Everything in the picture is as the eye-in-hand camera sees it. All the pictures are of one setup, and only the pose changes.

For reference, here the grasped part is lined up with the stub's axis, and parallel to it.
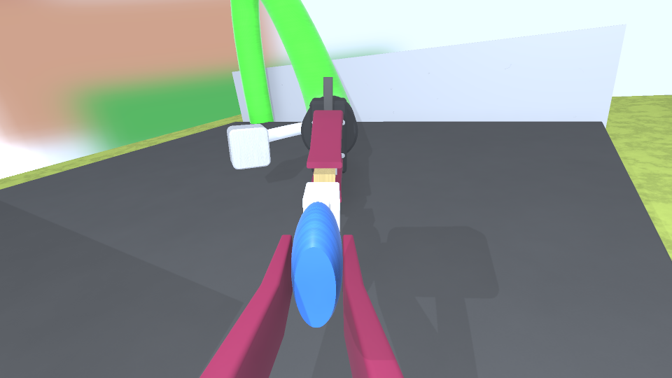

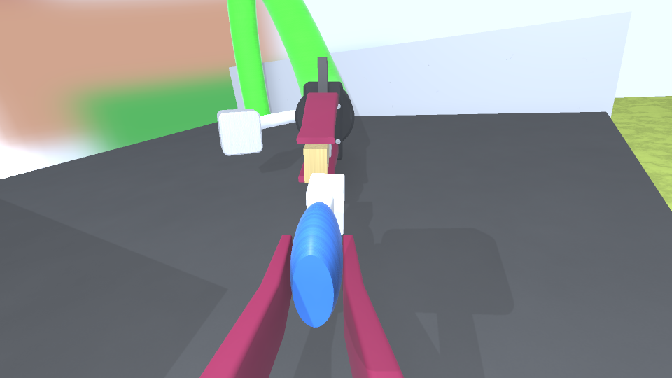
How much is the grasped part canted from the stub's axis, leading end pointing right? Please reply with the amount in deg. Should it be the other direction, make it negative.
1.9
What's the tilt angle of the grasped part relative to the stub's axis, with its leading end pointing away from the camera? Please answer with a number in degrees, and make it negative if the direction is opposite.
-6.9
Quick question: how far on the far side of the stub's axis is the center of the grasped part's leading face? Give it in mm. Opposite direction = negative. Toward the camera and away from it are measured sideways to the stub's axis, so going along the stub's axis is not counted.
11.4
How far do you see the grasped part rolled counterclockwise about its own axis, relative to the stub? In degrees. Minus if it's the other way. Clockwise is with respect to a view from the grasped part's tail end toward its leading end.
0.0
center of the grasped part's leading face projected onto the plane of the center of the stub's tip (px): (328, 186)

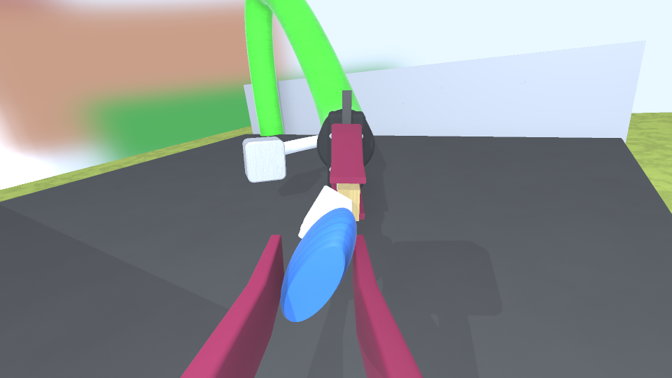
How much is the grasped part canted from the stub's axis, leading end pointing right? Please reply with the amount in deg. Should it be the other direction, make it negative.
1.4
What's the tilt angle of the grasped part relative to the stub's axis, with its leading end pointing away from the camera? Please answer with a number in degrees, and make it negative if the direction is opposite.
2.6
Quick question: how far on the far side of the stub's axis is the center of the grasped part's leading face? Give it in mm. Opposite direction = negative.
-0.4
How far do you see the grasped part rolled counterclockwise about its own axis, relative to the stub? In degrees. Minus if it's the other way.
-30.2
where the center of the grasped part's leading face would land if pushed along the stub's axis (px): (328, 204)

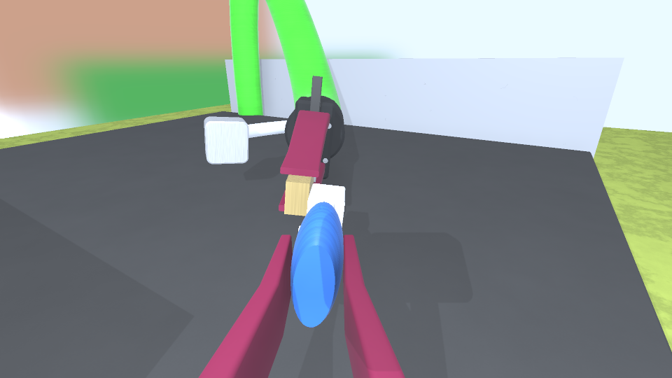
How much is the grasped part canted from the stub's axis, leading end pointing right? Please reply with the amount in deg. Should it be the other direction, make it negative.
2.4
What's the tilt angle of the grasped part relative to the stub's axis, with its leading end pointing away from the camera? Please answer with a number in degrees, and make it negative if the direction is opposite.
1.2
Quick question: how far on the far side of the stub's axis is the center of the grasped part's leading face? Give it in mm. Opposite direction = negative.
0.4
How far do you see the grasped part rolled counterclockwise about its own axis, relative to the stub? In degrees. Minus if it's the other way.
0.3
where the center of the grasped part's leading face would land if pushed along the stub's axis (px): (327, 204)

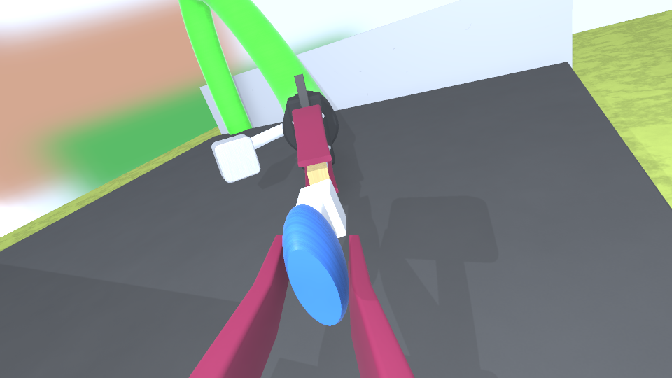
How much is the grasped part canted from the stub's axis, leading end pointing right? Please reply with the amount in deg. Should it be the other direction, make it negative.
5.9
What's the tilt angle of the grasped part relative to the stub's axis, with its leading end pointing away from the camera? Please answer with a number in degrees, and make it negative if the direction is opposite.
1.9
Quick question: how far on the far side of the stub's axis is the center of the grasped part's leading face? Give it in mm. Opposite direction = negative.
-0.3
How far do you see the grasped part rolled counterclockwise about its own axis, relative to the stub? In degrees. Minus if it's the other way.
10.1
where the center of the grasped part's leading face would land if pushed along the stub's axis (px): (320, 183)

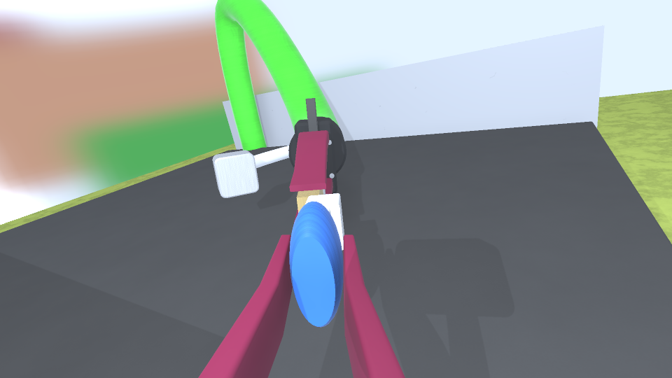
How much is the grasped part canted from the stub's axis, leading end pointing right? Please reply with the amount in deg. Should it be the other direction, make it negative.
3.5
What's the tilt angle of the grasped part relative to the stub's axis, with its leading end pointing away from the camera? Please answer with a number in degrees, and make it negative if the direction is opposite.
4.2
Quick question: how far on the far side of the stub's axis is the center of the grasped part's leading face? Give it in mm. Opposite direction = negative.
-2.2
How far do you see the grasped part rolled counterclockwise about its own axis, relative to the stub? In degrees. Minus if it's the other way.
1.8
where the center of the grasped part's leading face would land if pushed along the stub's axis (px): (326, 210)

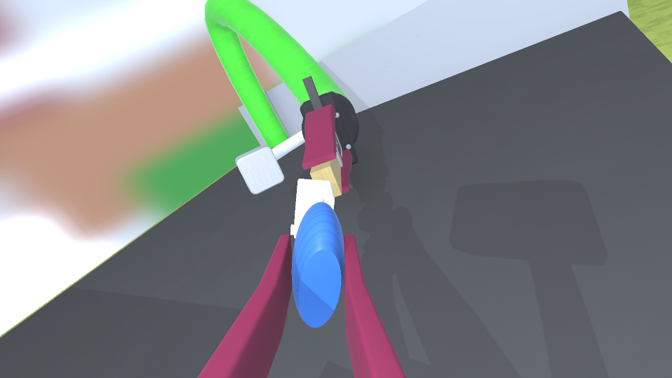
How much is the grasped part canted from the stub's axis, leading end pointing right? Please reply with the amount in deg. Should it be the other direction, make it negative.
-6.1
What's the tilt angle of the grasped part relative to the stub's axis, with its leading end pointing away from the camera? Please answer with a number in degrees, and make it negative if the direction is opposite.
-1.0
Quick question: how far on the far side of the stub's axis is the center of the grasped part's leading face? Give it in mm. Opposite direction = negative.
2.7
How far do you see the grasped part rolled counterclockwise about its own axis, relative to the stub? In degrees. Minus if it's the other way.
-27.8
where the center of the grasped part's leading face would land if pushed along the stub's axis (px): (314, 186)

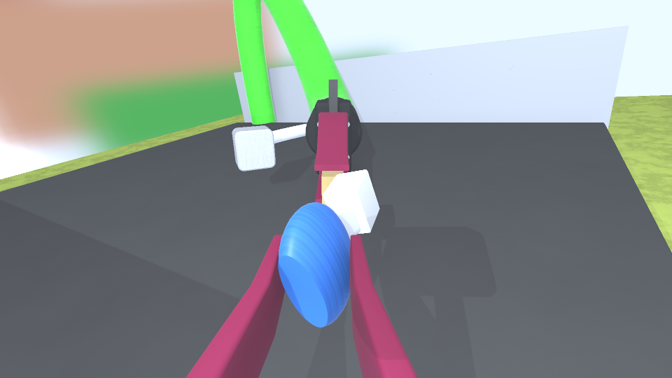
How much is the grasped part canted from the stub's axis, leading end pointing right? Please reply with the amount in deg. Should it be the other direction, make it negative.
19.3
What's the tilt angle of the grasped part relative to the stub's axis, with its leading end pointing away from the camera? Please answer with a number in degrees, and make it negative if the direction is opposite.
-7.7
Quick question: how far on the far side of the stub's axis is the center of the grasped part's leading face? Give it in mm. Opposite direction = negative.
-9.3
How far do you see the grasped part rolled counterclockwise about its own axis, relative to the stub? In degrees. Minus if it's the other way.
18.4
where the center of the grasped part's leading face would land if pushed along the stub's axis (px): (355, 176)
